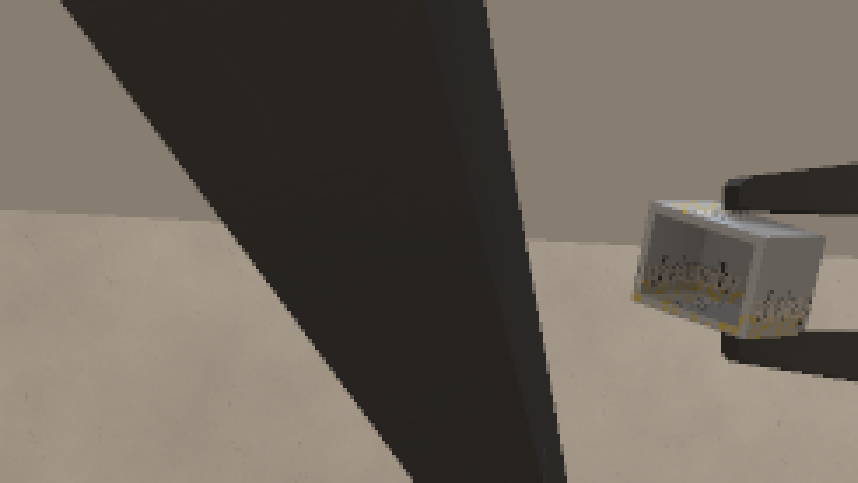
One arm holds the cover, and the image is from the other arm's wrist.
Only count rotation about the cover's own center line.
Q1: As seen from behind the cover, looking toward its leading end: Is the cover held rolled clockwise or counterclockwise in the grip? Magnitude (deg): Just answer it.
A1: Counterclockwise, 15°
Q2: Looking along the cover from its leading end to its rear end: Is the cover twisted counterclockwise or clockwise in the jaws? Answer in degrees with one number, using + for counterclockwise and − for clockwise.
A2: -15
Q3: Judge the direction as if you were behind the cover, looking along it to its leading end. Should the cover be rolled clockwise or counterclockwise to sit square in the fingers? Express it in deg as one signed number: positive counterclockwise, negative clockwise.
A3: -15
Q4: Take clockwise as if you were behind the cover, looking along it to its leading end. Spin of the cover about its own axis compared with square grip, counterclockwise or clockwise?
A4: Counterclockwise
